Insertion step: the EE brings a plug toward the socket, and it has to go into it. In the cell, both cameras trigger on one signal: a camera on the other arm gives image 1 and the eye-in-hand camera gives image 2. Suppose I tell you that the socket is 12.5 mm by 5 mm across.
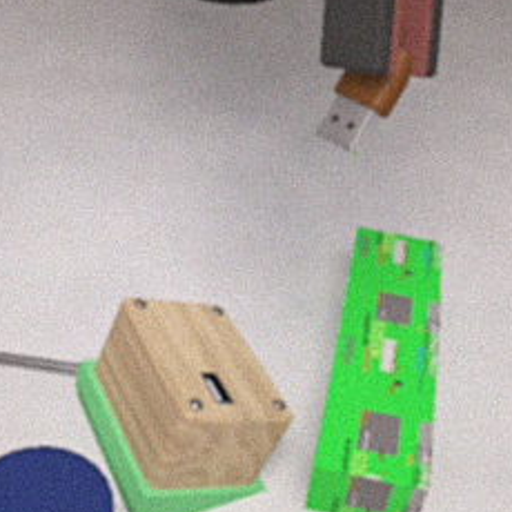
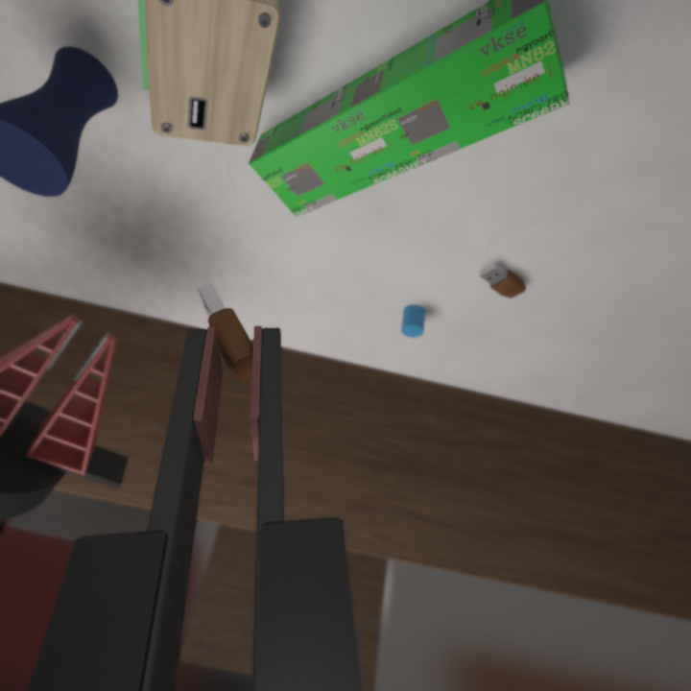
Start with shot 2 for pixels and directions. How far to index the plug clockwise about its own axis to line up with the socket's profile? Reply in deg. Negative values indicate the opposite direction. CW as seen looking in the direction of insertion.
12.9
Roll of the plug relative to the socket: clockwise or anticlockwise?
Anticlockwise
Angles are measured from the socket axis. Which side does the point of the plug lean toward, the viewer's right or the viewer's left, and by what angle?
The viewer's left, 16.7°
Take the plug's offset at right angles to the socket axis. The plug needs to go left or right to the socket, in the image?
Right
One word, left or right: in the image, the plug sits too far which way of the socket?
left
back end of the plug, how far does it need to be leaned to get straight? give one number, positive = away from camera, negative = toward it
+11.0°
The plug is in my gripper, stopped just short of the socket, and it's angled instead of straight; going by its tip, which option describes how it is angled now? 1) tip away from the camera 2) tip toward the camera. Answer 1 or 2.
1
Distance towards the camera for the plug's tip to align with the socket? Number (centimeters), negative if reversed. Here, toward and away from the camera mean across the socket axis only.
0.0
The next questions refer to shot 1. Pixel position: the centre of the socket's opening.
(217, 388)
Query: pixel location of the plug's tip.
(335, 144)
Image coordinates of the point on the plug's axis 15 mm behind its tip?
(365, 94)
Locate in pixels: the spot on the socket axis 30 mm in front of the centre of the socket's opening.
(259, 309)
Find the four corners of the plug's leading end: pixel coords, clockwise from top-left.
(314, 132), (349, 150), (357, 156), (322, 138)
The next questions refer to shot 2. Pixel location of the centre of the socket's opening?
(197, 114)
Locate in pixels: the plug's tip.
(208, 298)
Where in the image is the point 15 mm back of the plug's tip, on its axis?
(227, 332)
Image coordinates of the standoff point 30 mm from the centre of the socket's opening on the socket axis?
(204, 171)
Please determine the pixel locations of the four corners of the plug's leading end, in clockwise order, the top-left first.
(197, 288), (211, 282), (218, 306), (205, 312)
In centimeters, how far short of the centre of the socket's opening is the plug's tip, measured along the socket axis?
8.3 cm
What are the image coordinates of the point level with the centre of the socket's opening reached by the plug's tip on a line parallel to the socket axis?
(187, 112)
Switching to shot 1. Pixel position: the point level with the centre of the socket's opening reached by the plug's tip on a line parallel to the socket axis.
(206, 387)
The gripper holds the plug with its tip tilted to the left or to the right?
The tip is tilted to the left.
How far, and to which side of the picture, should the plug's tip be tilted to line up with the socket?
2.6° to the right
